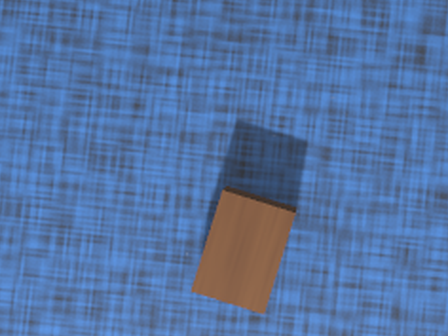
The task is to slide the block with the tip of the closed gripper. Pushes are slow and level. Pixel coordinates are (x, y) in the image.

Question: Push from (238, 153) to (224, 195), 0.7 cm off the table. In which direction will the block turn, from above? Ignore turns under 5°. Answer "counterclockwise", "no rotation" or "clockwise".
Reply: counterclockwise
